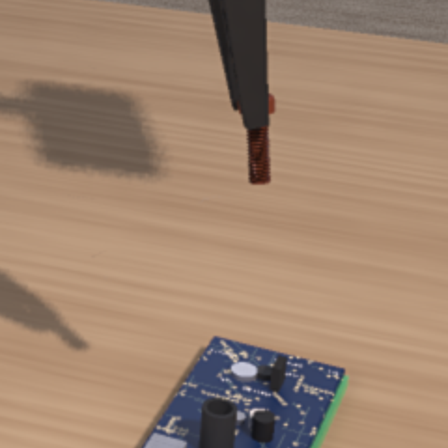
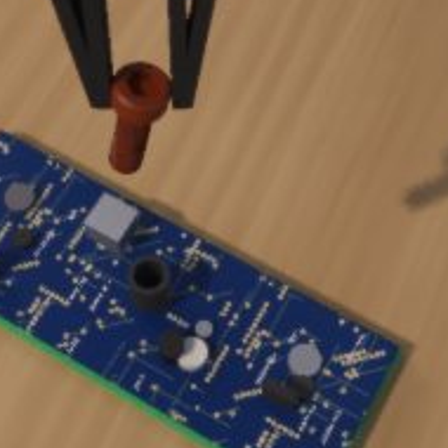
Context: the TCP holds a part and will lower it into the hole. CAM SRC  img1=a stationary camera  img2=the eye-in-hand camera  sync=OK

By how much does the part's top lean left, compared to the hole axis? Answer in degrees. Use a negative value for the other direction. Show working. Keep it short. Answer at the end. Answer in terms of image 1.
Leading end at x=259, y=182
10 mm back along its center line: x=258, y=144
If it were straight, that would be at x=263, y=146
The difference has a component of 4.9 px left
At about 3.95 px/mm, that's 4.9 / 3.95 = 1.2 mm
Its top leans asin(1.2 / 10) = 7° that way, so its leading end points right
=> 7
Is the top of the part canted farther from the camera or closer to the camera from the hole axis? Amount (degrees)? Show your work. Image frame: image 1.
Leading end at x=259, y=182
10 mm back along its center line: x=258, y=144
If it were straight, that would be at x=263, y=146
The difference has a component of 2.3 px farther from the camera
At about 1.53 px/mm, that's 2.3 / 1.53 = 1.5 mm
Its top leans asin(1.5 / 10) = 9° that way, so its leading end points closer to the camera
=> 9° farther
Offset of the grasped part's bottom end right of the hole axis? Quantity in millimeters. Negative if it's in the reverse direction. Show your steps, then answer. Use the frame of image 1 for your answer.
Leading end at x=259, y=182, hole at x=219, y=407
Gap along the axis ≈ 69.6 mm
Pushed straight in, it lands at x=238, y=408
Its miss has a component of 19.1 px right
Scale that way ≈ 3.65 px/mm
Offset = 19.1 / 3.65 = 5.2 mm
=> 5.2
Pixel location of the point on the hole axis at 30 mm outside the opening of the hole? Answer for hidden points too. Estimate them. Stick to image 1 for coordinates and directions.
x=227, y=314
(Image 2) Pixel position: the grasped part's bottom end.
x=125, y=160
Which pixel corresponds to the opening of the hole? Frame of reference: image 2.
x=148, y=274
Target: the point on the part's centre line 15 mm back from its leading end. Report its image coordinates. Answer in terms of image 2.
x=136, y=112
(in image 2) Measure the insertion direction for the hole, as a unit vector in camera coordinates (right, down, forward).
[0.00, 0.44, 0.90]
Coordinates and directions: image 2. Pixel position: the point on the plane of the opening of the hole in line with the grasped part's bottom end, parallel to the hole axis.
x=145, y=296
